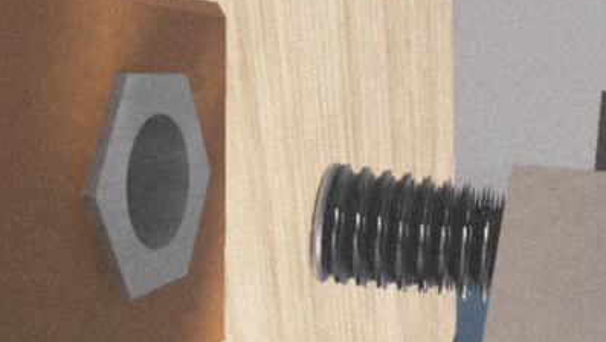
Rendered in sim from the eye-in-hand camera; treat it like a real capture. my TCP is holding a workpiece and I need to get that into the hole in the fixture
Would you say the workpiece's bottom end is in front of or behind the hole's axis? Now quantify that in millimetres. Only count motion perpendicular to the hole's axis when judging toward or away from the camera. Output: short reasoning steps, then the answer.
Tip at (324, 221), hole at (159, 182)
Gap along the axis ≈ 17.2 mm
Pushed straight in, it lands at (136, 206)
Its miss has a component of 22.1 px toward the viewer
Scale that way ≈ 4.9 px/mm
Offset = 22.1 / 4.9 = 4.5 mm
Answer: 4.5 mm in front
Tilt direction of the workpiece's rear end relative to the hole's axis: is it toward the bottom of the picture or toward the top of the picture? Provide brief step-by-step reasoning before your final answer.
Tip at (324, 221)
10 mm back along its center line: (431, 235)
If it were straight, that would be at (430, 229)
The difference has a component of 6.0 px toward the bottom of the picture
At about 10.36 px/mm, that's 6.0 / 10.36 = 0.6 mm
Its rear end leans asin(0.6 / 10) = 3° that way, so its tip points toward the top of the picture
Answer: down
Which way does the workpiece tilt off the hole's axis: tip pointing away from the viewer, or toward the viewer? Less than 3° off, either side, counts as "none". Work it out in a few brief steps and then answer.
If it were straight, the workpiece would be seen about 74° from end-on
It's seen about 79° from end-on
Its rear end leans 79 - 74 = 5° away from the viewer, so its tip points toward the viewer
Answer: toward
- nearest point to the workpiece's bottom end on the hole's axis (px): (338, 196)
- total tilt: 5°
